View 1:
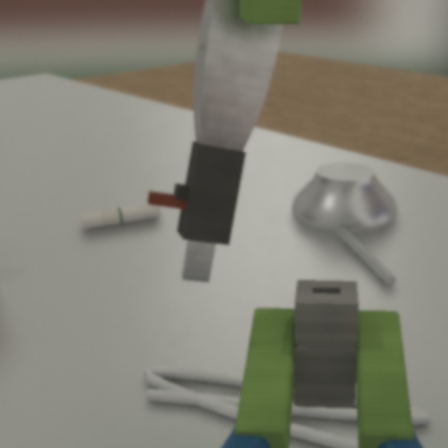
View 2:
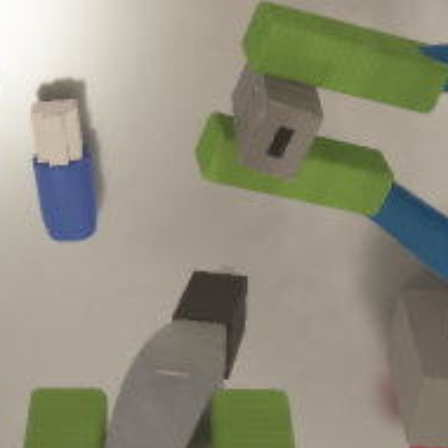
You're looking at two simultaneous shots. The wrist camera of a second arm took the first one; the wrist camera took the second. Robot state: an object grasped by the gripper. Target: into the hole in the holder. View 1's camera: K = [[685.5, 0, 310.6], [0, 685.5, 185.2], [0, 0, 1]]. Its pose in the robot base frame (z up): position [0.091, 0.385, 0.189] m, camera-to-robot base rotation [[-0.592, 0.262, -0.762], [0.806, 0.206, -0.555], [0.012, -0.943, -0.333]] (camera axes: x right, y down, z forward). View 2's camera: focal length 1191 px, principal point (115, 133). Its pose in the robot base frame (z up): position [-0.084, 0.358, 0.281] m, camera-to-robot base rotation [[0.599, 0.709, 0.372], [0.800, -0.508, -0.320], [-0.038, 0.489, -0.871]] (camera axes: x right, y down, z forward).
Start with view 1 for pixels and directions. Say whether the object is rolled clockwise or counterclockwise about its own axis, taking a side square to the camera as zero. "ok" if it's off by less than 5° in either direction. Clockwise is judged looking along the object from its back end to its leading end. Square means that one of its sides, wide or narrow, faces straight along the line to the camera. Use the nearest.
counterclockwise
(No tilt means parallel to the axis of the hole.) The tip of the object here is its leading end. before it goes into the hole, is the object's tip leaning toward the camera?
yes
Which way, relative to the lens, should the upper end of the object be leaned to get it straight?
Toward the lens
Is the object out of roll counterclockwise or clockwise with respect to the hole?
counterclockwise
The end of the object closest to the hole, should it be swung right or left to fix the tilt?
It should be swung right.
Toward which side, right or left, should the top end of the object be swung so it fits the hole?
left
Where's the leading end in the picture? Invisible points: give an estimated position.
(194, 280)
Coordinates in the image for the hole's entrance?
(326, 290)
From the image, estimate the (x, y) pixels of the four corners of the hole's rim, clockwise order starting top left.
(313, 286), (340, 287), (341, 293), (312, 292)
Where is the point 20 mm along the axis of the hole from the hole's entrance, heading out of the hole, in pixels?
(329, 189)
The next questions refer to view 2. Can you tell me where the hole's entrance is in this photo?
(280, 143)
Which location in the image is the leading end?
(227, 280)
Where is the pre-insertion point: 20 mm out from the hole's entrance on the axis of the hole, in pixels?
(292, 217)
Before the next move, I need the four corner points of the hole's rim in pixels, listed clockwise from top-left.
(279, 126), (294, 130), (281, 159), (266, 155)
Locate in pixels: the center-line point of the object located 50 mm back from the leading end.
(164, 436)
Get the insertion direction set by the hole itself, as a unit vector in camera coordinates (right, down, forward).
[0.04, -0.49, 0.87]
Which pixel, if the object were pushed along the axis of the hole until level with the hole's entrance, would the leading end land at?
(227, 272)
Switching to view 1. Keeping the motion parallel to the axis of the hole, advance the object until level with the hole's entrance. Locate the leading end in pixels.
(195, 289)
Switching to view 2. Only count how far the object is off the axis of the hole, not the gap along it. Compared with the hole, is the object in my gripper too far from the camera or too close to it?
It's too far from the camera.
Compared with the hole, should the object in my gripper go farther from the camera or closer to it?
It should go closer to the camera.
